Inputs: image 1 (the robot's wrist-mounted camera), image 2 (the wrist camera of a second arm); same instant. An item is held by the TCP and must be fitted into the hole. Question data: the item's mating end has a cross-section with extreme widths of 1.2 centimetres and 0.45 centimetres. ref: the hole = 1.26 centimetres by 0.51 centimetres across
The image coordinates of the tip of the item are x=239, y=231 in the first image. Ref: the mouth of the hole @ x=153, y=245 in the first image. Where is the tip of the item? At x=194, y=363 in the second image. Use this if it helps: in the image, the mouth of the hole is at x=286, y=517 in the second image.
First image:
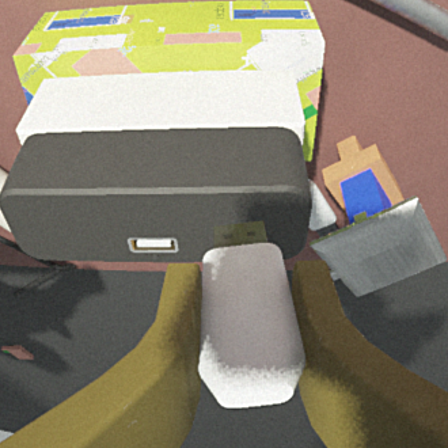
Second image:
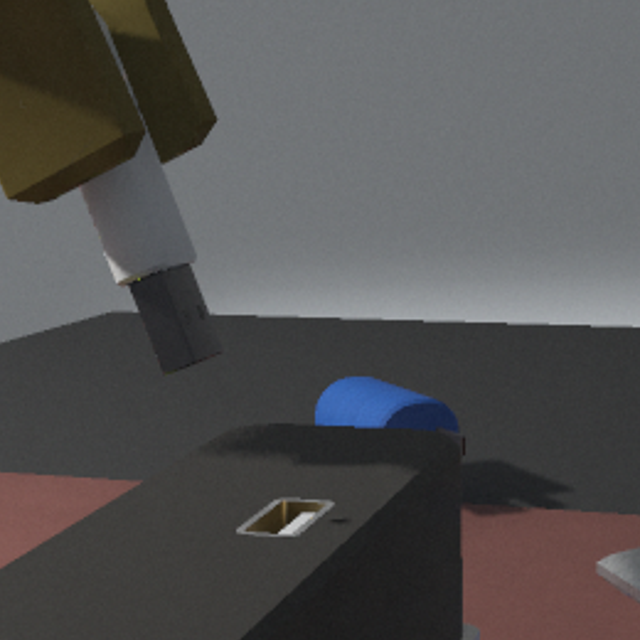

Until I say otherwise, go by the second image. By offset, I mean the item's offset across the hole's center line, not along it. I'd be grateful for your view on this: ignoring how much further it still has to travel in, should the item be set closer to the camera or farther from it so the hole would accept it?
closer
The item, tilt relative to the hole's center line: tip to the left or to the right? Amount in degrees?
19° right
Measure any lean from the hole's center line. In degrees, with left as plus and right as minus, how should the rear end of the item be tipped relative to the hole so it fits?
-19°
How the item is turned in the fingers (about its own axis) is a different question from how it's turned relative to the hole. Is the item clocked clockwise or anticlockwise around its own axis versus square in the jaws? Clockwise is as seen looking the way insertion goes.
anticlockwise
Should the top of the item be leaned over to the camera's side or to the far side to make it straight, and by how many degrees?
To the camera's side, 9 degrees.
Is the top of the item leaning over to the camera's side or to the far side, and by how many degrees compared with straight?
To the far side, 9 degrees.
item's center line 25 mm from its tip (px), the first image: x=245, y=295
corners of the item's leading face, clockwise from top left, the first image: x=213, y=225, x=264, y=219, x=265, y=236, x=215, y=242
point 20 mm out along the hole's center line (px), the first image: x=145, y=305
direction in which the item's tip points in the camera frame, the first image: [-0.03, -0.35, 0.93]
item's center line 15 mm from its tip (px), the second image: x=150, y=251
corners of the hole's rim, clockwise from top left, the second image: x=242, y=531, x=282, y=500, x=328, y=503, x=289, y=535
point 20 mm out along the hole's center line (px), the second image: x=280, y=330
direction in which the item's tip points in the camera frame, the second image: [0.37, 0.93, 0.00]
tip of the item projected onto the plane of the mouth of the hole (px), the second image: x=198, y=453
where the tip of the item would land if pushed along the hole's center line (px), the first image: x=238, y=196
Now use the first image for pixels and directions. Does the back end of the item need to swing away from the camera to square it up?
Yes
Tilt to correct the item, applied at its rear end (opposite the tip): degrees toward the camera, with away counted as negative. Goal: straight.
-21°
